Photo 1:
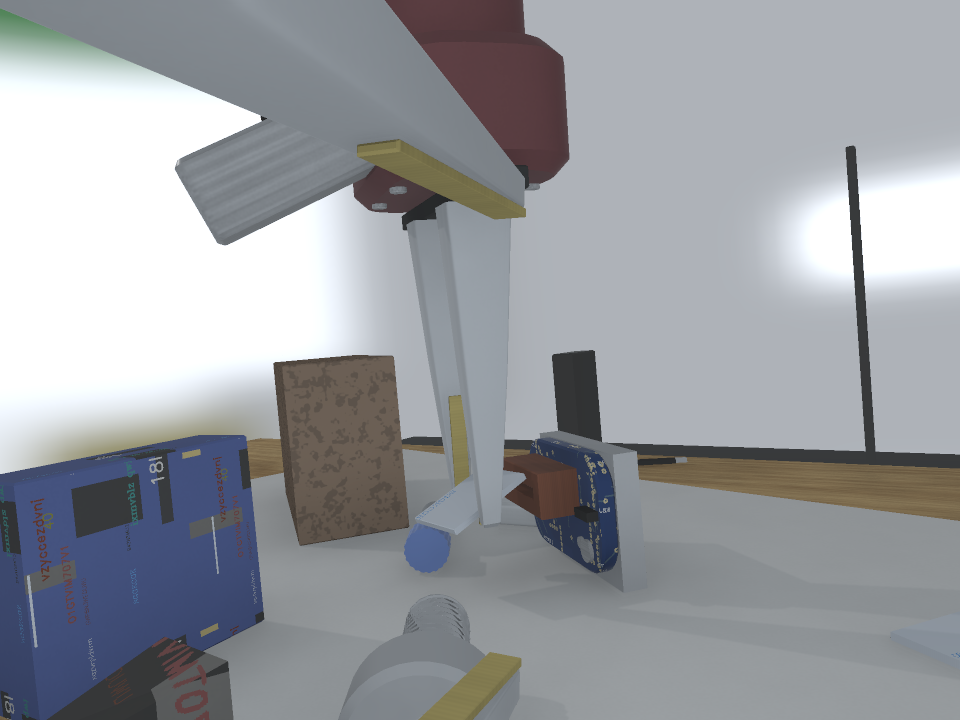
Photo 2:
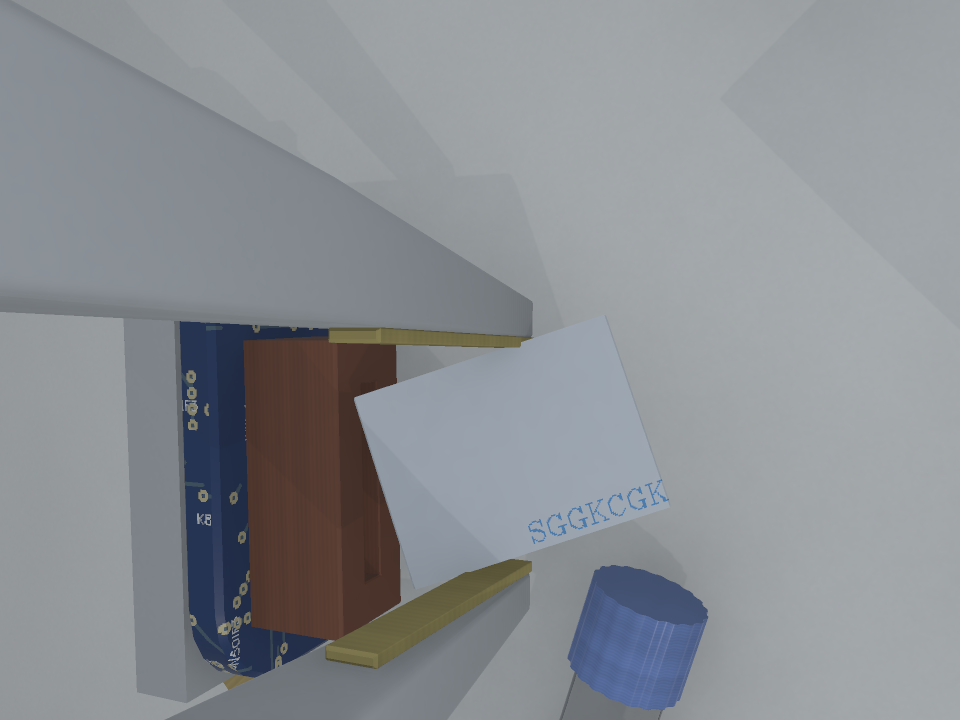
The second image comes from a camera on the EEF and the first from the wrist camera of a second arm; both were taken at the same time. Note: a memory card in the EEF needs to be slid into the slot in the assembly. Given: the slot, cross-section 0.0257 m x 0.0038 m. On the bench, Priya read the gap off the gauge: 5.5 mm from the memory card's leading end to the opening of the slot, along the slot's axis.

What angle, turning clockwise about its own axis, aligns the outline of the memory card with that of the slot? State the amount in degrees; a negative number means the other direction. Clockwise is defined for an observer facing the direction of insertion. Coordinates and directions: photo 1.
-3

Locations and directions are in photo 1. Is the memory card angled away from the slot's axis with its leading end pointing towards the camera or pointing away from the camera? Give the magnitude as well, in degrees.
Away, 14°

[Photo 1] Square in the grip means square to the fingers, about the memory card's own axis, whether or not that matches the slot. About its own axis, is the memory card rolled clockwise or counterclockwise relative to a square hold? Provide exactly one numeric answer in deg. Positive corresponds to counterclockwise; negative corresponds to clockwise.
-4

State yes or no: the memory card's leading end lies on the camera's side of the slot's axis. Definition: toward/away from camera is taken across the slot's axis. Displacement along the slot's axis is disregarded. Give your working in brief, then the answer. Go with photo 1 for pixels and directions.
Photo 1: leading end at [503, 472], slot at [519, 487]
Photo 2: leading end at [384, 492], slot at [371, 481]
Let g be the gap along the axis, d the offset away from photo 1's camera, and s the offset downward in photo 1
s ≈ -5.8 mm
In photo 1 it looks 4.8 mm out along the axis: 0.95 g + 0.32 d = 4.8
In photo 2 it looks 1.2 mm across the axis (down is positive): 0.9 d - 0.43 s = 1.2
Solving: g = 5.5 mm, d = -1.4 mm
So: Yes

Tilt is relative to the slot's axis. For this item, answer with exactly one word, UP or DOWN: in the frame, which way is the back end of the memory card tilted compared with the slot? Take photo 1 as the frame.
DOWN

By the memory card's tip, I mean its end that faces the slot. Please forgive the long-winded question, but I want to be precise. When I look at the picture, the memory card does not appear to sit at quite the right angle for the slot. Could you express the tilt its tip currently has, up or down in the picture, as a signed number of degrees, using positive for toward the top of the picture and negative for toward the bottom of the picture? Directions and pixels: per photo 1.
+26°

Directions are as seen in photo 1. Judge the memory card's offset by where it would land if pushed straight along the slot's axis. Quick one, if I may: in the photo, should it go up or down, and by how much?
Down, 5.8 mm

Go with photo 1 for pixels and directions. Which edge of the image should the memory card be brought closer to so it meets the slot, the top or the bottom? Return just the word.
bottom
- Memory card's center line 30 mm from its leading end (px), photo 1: [439, 522]
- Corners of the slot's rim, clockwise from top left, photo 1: [507, 475], [532, 488], [533, 499], [508, 485]
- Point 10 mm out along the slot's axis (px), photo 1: [492, 491]
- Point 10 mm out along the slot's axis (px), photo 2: [440, 486]
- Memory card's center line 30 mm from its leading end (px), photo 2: [621, 414]
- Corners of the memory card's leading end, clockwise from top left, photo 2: [352, 397], [356, 398], [416, 586], [413, 590]
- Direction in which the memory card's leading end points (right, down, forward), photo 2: [-0.95, 0.31, 0.03]
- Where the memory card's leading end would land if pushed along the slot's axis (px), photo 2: [345, 489]
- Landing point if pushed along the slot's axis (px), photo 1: [518, 470]

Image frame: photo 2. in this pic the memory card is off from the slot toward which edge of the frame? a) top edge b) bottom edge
b

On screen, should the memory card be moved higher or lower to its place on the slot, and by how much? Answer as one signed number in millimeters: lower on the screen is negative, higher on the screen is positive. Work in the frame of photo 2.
+1.2 mm
